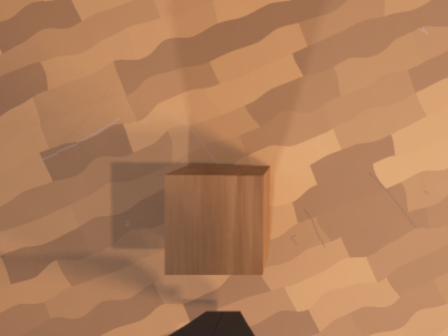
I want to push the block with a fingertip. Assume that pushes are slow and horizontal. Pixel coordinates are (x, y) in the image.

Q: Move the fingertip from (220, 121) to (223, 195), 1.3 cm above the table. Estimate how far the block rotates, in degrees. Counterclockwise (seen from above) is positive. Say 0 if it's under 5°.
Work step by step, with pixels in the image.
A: In the image, it goes mostly down.
The center of mass is at (222, 215).
The push's line passes through the center of mass.
Pushing down, through the center of mass, slides it with almost no turn.
Answer: 0
